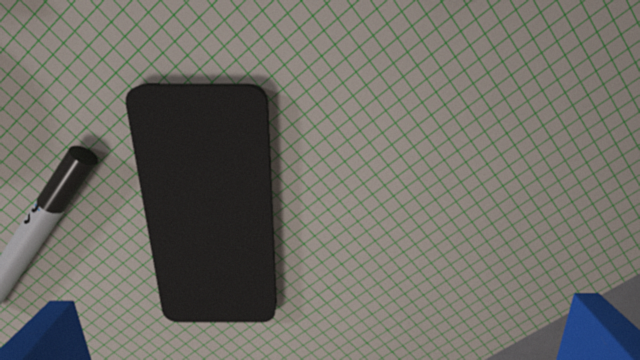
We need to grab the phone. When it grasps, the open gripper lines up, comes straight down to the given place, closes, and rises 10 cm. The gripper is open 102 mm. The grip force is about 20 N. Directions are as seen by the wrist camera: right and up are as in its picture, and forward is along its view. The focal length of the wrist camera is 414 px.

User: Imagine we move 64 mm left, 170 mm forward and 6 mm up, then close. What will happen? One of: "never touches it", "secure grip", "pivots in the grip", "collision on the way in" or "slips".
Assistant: secure grip

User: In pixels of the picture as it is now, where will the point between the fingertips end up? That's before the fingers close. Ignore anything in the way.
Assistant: (219, 225)

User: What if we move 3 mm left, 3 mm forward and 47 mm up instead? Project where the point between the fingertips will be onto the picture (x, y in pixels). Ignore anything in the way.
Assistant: (308, 120)

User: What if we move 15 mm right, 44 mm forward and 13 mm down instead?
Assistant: (370, 324)

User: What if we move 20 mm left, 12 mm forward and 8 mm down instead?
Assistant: (240, 353)

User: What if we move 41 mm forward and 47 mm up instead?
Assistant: (322, 137)

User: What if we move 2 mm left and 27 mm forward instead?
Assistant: (315, 301)
